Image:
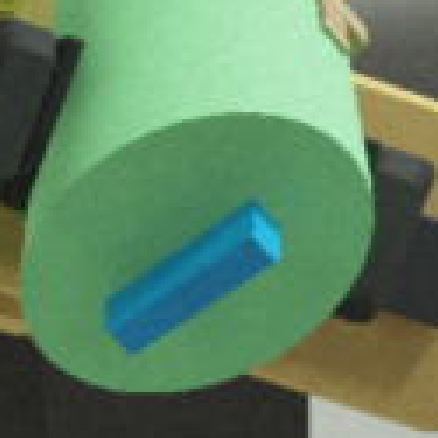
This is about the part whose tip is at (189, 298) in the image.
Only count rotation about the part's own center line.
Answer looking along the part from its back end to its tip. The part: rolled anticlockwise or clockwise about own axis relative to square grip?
Anticlockwise

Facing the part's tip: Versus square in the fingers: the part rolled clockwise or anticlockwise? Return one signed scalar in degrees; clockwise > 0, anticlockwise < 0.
+28

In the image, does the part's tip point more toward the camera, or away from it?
Toward

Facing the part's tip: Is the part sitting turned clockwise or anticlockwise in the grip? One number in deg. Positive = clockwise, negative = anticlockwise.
+28
